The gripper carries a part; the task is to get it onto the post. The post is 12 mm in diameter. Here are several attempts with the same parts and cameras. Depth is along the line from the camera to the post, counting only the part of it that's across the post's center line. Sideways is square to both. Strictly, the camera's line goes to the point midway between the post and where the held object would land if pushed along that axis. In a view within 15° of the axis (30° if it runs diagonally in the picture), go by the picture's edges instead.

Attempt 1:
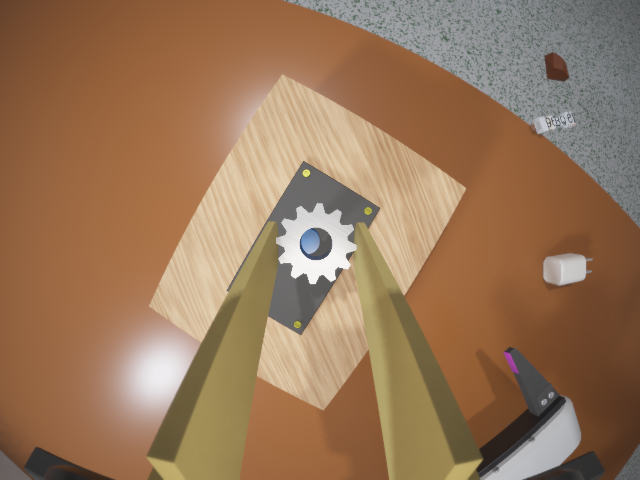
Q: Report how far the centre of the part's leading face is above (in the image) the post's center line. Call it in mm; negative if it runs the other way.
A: 0.6
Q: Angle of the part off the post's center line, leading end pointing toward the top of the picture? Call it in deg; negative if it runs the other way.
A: 0.0
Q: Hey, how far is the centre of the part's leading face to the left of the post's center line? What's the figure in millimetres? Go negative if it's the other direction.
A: -4.3
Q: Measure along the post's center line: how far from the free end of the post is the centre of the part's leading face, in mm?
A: Unclear from nearly end-on: probably 7 to 23 mm. A look from the side would settle it.

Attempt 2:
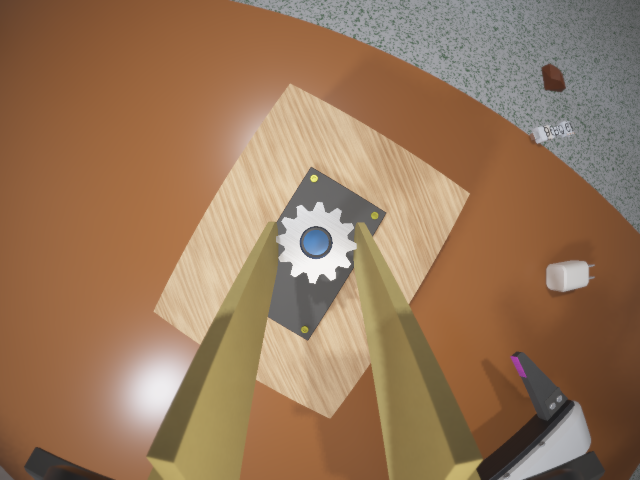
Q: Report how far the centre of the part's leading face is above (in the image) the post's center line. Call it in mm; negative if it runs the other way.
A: 0.0
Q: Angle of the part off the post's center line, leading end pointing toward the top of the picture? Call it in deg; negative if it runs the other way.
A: 0.0
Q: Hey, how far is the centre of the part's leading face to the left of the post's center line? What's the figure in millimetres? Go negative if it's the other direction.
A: 0.0
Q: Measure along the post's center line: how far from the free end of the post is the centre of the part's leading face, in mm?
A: Unclear from nearly end-on: probably 8 to 24 mm. A look from the side would settle it.

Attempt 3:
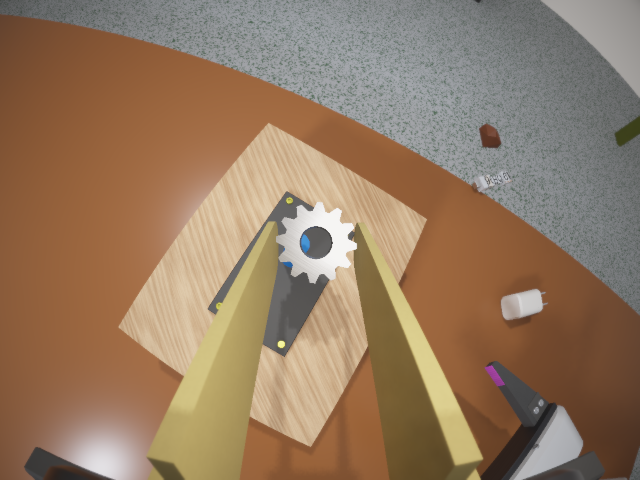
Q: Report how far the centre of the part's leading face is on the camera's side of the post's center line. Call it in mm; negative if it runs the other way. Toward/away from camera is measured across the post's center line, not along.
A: 2.2
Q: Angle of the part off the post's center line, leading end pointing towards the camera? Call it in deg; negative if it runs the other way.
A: -20.0
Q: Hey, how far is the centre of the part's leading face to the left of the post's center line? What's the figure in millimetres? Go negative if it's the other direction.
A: -7.3
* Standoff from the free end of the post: 20.9 mm

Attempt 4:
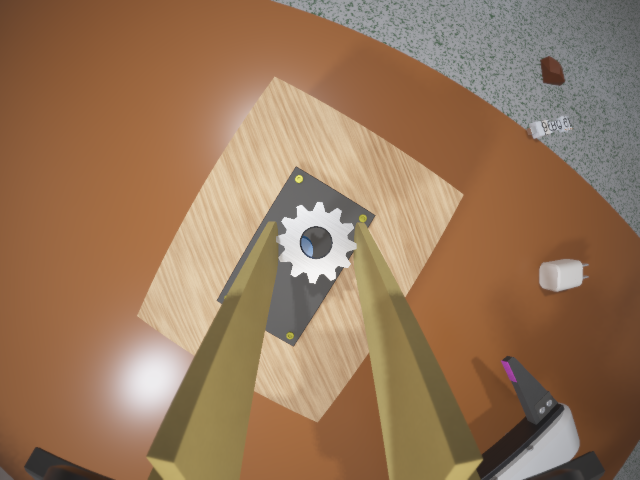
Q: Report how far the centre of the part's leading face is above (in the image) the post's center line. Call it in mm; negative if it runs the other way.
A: 3.9
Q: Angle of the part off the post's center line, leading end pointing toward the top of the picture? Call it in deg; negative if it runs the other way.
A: -3.0
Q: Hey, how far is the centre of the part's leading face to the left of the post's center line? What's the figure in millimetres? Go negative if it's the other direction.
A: -7.3
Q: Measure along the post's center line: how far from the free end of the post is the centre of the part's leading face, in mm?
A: Unclear from nearly end-on: probably 0 to 16 mm. A look from the side would settle it.

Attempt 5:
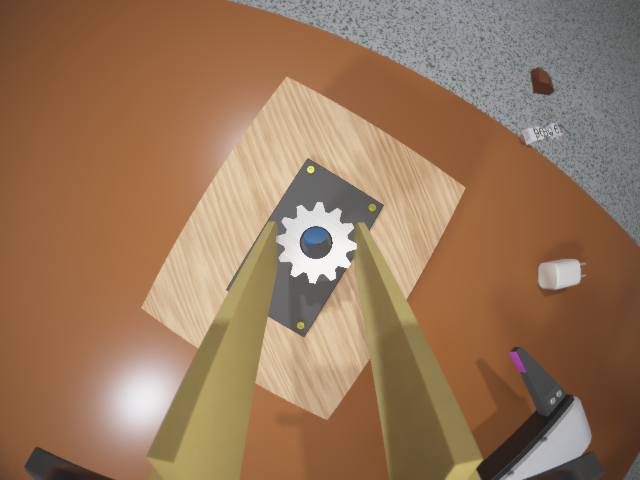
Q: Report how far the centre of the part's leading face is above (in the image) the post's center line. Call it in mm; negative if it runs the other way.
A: -5.6
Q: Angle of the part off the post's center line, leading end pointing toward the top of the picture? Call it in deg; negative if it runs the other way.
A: 2.0
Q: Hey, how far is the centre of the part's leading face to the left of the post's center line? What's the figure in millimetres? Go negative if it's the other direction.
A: -0.1
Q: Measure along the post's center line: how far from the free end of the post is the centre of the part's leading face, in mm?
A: Unclear from nearly end-on: probably 3 to 19 mm. A look from the side would settle it.

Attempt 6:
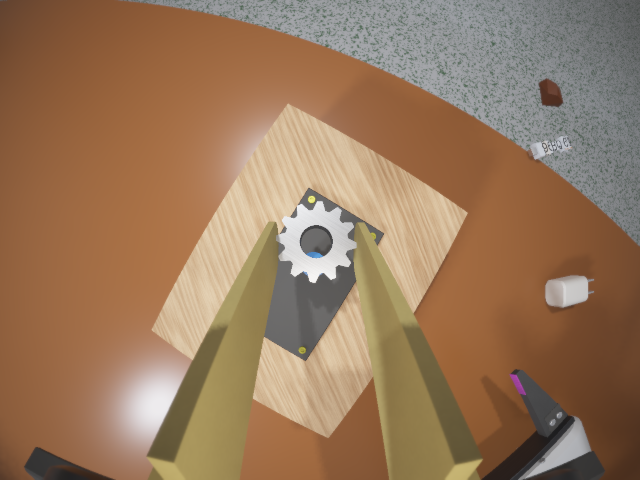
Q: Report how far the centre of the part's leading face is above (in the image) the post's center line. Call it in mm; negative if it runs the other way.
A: 9.7
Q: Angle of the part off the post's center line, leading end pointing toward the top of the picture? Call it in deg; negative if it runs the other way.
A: 0.0
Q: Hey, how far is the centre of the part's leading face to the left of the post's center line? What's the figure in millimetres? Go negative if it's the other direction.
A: -1.2
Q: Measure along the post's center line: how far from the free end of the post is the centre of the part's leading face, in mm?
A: Unclear from nearly end-on: probably 9 to 25 mm. A look from the side would settle it.

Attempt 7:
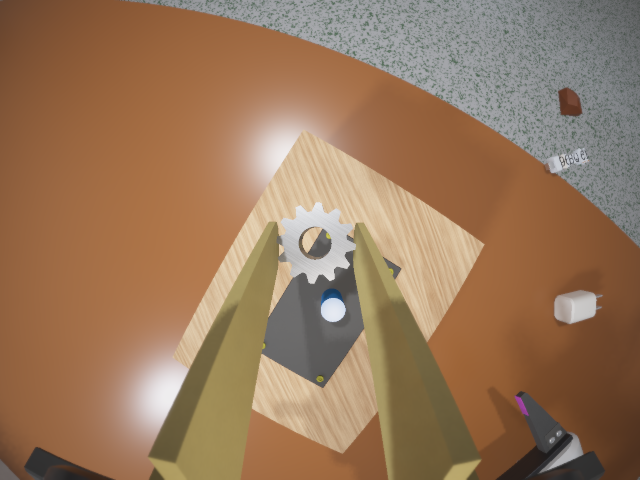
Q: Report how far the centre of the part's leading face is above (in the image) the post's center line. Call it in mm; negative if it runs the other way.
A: 33.3
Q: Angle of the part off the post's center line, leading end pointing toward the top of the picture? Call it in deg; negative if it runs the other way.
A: 0.7
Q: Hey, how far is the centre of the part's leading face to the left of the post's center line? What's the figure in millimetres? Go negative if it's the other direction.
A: 7.5
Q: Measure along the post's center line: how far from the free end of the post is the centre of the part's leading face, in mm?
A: Unclear from nearly end-on: probably 9 to 25 mm. A look from the side would settle it.

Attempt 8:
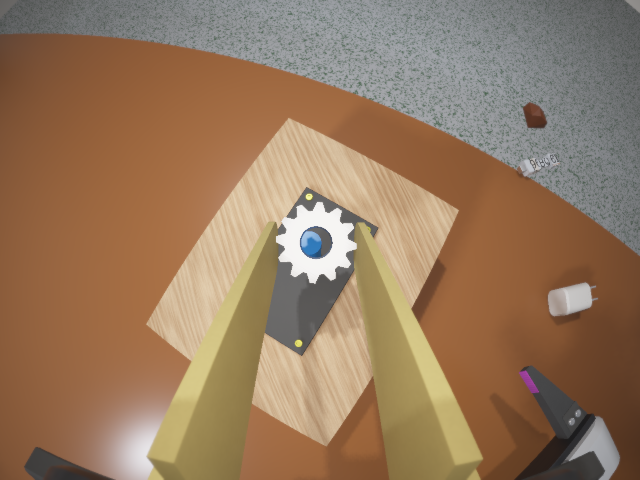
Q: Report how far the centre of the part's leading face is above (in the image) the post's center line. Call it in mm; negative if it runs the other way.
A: -3.9
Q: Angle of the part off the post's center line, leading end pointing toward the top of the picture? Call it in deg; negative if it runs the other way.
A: 14.7
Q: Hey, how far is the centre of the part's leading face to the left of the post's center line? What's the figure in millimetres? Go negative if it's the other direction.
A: -3.6
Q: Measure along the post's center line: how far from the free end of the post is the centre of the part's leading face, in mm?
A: Unclear from nearly end-on: probably 13 to 30 mm. A look from the side would settle it.
